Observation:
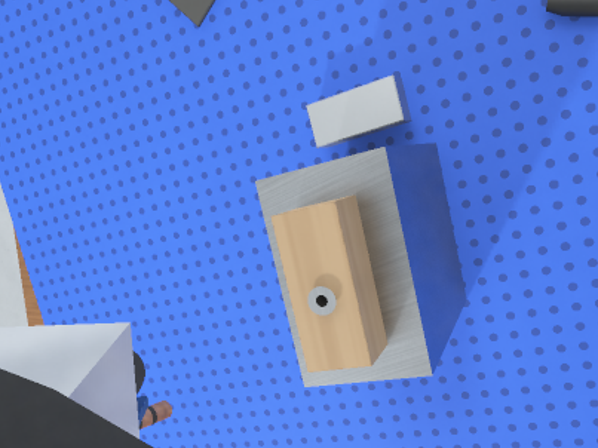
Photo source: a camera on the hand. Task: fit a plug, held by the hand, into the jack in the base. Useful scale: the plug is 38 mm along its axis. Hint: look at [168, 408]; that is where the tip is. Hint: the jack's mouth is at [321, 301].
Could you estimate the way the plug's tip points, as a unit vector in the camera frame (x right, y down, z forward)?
[0.65, -0.17, 0.74]

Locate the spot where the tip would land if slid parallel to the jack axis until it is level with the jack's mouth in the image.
[316, 299]

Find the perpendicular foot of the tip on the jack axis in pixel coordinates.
[176, 411]

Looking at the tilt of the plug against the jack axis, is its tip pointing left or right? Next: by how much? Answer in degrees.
Right, 16.7°

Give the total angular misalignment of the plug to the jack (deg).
16.8°
